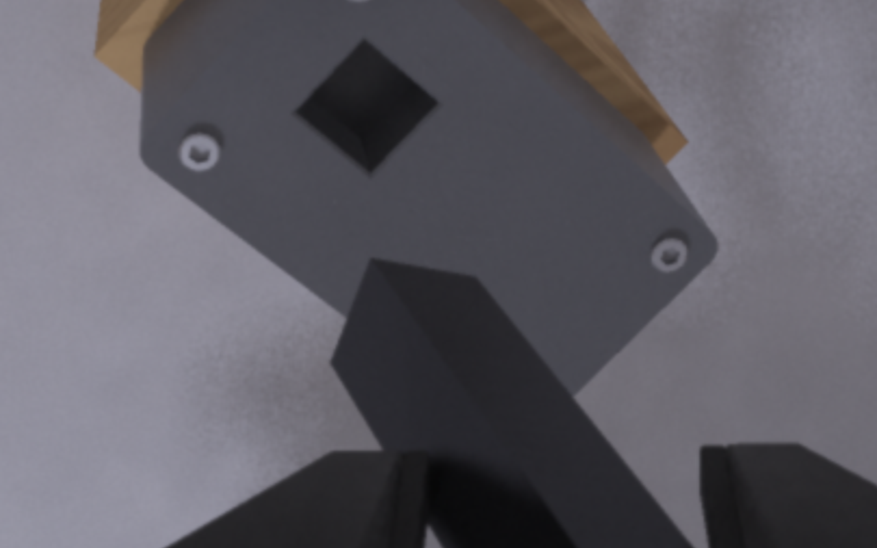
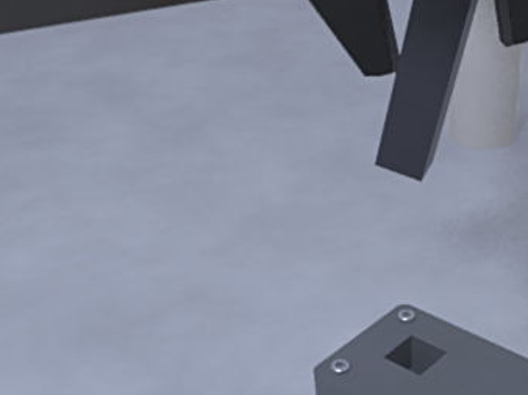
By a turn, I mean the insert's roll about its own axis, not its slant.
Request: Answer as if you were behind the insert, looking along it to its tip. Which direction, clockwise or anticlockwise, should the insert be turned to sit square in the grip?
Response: anticlockwise
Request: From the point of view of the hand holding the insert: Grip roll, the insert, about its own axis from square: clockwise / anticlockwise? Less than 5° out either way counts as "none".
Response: clockwise
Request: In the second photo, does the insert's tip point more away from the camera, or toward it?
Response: away
